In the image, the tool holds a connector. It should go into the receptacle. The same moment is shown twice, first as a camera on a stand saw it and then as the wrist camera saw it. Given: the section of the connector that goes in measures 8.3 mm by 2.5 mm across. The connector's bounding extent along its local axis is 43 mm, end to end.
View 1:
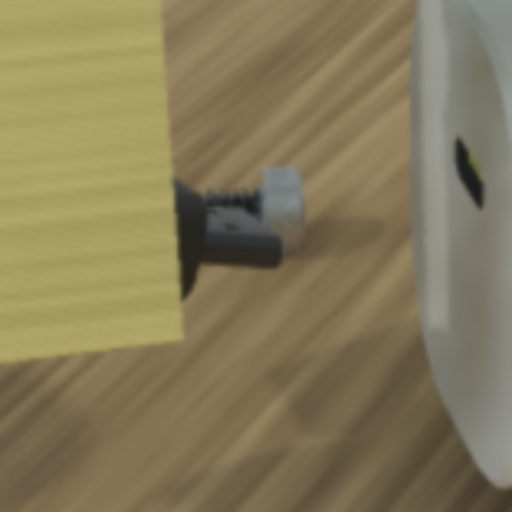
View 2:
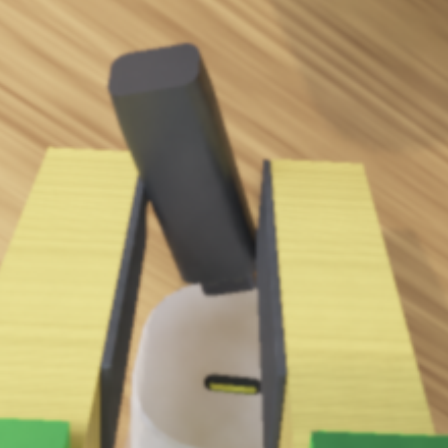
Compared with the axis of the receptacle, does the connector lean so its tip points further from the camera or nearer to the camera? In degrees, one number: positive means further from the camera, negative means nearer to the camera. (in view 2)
15
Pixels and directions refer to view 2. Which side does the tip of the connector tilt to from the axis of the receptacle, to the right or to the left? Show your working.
Tip at (230, 287)
30 mm back along its center line: (181, 147)
If it were straight, that would be at (243, 107)
The difference has a component of 57.3 px to the left
At about 7.83 px/mm, that's 57.3 / 7.83 = 7.3 mm
Its back end leans asin(7.3 / 30) = 14° that way, so its tip points to the right
Answer: Right
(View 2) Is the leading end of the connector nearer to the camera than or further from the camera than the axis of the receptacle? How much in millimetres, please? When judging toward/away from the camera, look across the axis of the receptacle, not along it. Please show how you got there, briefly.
View 2: tip at (230, 287), receptacle at (233, 384)
View 1: tip at (260, 239), receptacle at (469, 173)
Let g be the gap along the axis, d the offset away from view 2's camera, and s the offset to the right in view 2
s ≈ -1.5 mm
In view 2 it looks 12.7 mm out along the axis: 0.68 g + 0.74 d + 0.01 s = 12.7
In view 1 it looks 15.0 mm out along the axis: 0.98 g + 0.08 d + 0.2 s = 15.0
Solving: g = 15.4 mm, d = 3.1 mm
Answer: Further, 3.1 mm
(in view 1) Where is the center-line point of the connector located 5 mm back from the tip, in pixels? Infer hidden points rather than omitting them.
(196, 234)
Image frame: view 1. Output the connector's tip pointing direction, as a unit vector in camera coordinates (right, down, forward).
[0.85, 0.12, 0.51]
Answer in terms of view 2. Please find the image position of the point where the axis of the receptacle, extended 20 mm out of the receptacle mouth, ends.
(241, 278)
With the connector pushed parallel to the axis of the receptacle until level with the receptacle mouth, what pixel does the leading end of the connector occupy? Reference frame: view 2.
(224, 367)
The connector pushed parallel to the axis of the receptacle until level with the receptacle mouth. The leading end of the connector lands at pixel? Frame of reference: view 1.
(473, 220)
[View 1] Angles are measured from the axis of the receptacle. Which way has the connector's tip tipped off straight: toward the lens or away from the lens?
Away from the lens, by 19°.
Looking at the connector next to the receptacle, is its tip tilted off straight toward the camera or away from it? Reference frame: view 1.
Its tip is tilted off away from the camera.
